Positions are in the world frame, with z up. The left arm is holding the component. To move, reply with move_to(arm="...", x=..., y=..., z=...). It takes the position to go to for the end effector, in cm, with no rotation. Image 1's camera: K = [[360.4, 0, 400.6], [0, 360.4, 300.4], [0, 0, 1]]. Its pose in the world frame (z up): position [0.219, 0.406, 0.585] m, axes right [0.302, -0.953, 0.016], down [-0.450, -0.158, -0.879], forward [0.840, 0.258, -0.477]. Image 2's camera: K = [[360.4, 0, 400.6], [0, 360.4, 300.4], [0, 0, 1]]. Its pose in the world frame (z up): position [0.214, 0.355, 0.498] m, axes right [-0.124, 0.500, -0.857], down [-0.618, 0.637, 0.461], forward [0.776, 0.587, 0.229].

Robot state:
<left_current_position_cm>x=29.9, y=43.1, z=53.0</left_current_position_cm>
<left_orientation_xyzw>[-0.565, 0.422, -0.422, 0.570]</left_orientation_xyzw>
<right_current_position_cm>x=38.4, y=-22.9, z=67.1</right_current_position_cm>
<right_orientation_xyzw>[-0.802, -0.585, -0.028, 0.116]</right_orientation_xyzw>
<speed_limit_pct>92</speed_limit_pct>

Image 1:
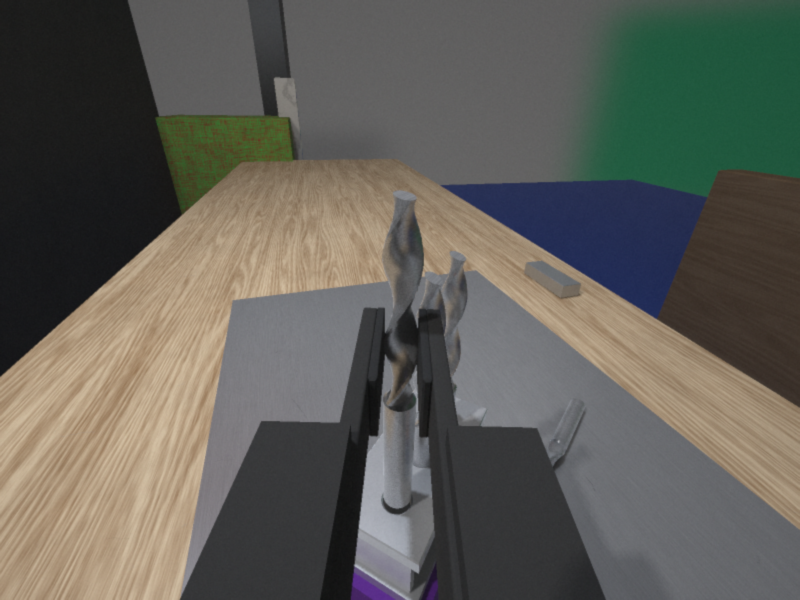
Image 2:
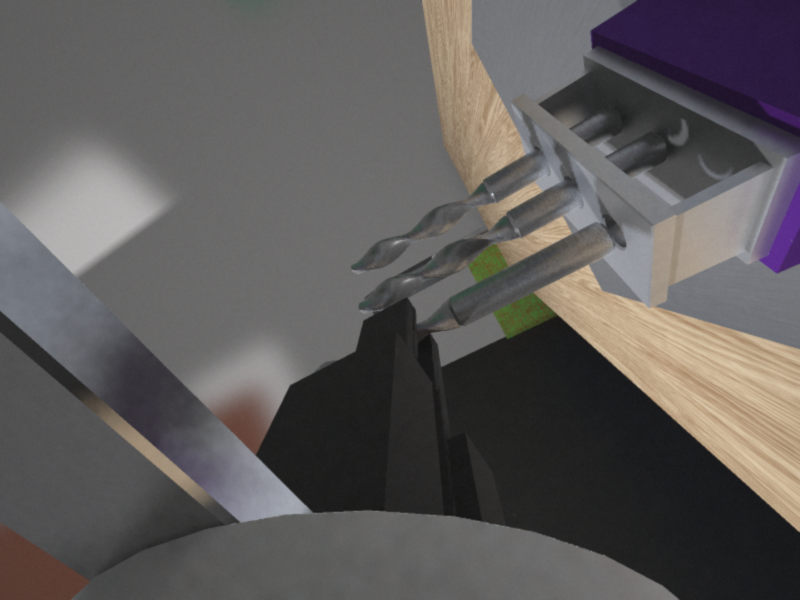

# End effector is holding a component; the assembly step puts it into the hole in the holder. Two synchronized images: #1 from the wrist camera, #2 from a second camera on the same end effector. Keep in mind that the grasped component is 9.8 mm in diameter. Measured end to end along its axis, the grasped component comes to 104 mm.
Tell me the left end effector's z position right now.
53.0 cm
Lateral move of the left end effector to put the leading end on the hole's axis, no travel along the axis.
move_to(arm="left", x=29.9, y=43.1, z=53.0)
